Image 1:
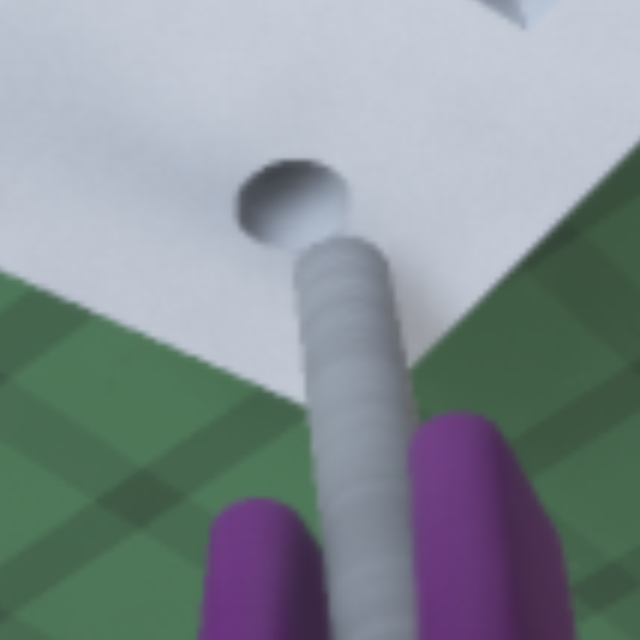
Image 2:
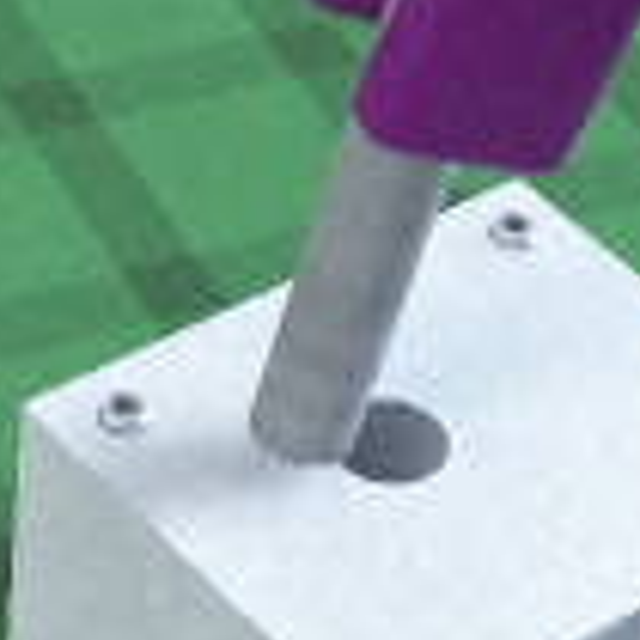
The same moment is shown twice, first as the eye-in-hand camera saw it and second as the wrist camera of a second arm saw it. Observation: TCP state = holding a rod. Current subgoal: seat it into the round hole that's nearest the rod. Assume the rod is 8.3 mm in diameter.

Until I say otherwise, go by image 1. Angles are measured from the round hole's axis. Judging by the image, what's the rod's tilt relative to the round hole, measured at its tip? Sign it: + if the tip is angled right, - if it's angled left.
2°
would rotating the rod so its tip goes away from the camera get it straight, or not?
no
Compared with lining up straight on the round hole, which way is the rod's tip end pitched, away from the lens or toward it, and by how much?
Away from the lens, 9°
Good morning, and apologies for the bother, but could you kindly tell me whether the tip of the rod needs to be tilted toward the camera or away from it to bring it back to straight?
Toward
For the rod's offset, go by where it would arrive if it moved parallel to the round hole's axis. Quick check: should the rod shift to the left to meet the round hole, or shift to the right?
It should shift to the left.
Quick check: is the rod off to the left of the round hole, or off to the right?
It's off to the right.
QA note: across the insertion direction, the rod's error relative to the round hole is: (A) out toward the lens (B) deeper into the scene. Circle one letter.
B
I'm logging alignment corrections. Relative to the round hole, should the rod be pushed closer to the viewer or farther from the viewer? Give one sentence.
It should be pushed closer to the viewer.
